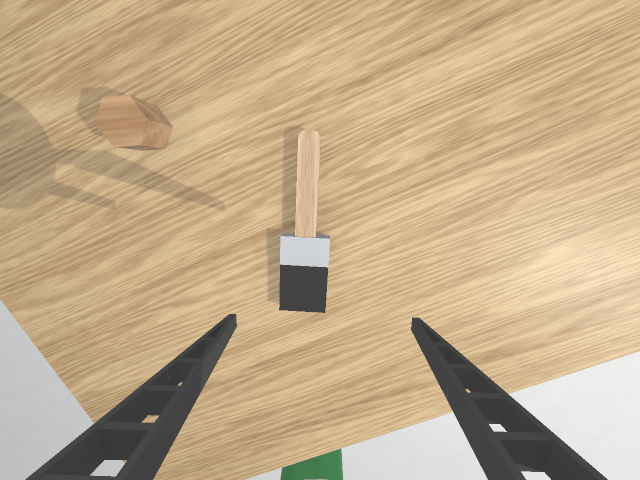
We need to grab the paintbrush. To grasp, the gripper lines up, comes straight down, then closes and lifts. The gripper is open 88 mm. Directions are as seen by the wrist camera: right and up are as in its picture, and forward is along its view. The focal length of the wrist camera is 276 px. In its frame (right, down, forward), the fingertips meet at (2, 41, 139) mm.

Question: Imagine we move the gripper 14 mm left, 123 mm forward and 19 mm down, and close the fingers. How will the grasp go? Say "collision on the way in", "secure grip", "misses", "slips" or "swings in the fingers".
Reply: secure grip

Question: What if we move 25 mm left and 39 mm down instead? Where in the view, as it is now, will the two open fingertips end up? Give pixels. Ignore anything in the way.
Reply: (186, 397) and (361, 402)

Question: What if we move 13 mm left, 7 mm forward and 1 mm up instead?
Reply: (215, 314) and (382, 317)

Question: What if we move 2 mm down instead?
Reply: (236, 323) and (411, 327)

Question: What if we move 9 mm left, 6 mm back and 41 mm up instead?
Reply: (213, 238) and (396, 241)

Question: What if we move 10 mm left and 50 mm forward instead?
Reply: (244, 298) and (372, 301)

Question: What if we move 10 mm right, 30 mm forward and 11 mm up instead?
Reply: (266, 287) and (411, 290)
